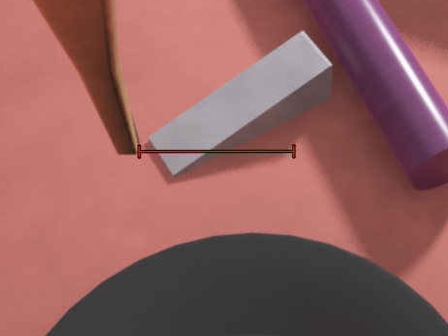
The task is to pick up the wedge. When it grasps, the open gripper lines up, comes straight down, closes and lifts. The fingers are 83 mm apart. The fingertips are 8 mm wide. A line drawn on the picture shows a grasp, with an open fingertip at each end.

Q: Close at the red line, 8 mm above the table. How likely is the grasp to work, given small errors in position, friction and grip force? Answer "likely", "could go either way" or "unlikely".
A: unlikely
